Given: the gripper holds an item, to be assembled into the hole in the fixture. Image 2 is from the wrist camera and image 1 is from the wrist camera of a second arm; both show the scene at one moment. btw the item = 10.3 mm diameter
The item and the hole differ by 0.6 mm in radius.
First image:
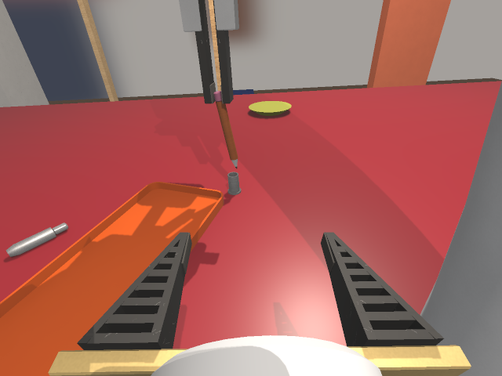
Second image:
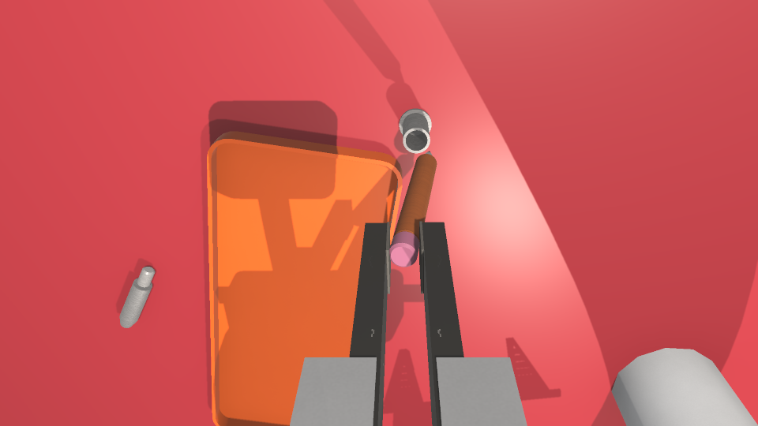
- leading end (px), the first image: (236, 168)
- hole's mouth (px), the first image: (232, 174)
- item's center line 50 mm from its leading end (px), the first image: (227, 131)
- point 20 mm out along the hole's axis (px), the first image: (231, 160)
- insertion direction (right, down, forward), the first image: [0.04, 0.84, 0.53]
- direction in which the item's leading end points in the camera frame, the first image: [0.19, 0.84, 0.51]
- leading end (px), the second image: (429, 151)
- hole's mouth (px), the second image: (416, 140)
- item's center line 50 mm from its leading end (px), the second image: (417, 196)
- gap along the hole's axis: 10.2 mm
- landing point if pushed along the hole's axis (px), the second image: (428, 144)
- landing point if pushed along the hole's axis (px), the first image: (237, 175)

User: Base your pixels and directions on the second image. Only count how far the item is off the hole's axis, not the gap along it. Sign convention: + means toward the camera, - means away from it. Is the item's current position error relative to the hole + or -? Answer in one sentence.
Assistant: The error is -.

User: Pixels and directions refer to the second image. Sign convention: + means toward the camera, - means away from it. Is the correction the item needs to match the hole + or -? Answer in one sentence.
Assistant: The correction is +.

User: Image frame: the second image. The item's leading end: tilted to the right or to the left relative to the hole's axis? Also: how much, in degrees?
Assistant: right, 8.4 deg

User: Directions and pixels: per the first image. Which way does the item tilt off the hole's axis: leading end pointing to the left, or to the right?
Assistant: right

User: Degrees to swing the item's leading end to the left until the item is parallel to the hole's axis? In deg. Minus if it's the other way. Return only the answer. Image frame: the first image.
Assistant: 8.2
